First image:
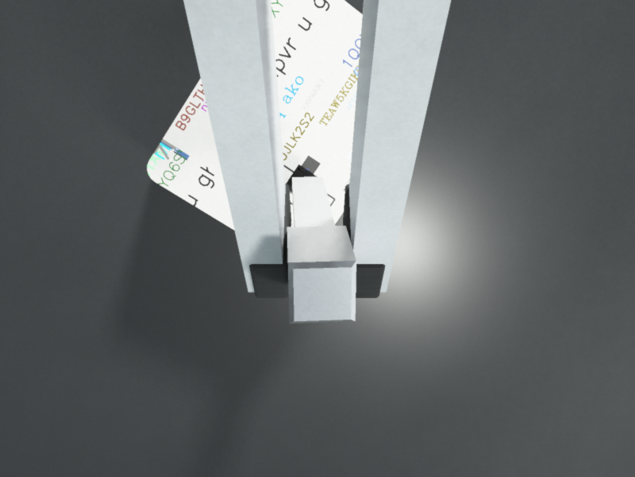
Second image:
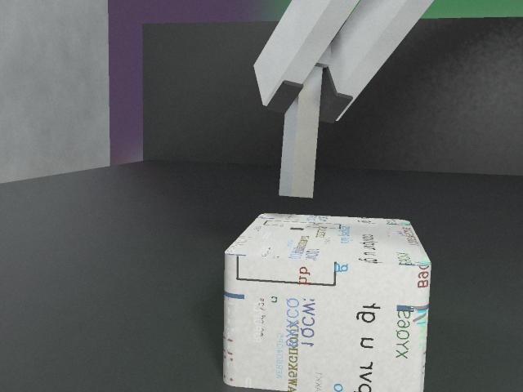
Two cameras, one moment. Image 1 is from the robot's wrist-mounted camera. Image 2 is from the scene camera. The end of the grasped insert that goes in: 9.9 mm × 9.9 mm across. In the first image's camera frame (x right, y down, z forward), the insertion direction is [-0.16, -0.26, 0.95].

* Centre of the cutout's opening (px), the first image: (302, 185)
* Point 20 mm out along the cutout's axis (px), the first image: (311, 196)
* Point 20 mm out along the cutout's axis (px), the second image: (296, 175)
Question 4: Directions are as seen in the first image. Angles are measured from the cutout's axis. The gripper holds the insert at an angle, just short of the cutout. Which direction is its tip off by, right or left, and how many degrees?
Right, 6 degrees
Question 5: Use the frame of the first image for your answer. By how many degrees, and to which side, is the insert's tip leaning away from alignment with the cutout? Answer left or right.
6 degrees, right
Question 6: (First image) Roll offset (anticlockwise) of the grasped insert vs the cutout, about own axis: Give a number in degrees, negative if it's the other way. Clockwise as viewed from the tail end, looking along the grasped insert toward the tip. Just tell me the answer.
36
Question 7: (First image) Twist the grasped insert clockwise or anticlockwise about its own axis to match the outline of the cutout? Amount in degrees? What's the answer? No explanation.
Clockwise, 36 degrees
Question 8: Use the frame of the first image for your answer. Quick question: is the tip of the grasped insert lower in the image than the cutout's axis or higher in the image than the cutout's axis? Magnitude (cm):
0.0 cm
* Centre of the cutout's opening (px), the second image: (294, 225)
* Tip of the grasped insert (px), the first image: (307, 191)
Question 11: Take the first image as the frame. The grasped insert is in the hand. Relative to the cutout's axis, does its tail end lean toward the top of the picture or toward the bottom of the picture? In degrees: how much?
Down, 5 degrees
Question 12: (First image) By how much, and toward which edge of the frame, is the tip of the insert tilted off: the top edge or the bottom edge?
5° toward the top edge
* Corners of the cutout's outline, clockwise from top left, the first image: (298, 164), (323, 180), (306, 205), (282, 189)
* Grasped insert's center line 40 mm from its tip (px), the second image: (303, 96)
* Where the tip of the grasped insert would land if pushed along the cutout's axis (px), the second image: (294, 225)
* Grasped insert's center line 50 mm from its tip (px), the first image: (316, 249)
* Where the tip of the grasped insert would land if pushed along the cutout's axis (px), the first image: (302, 185)
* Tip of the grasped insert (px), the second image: (295, 196)
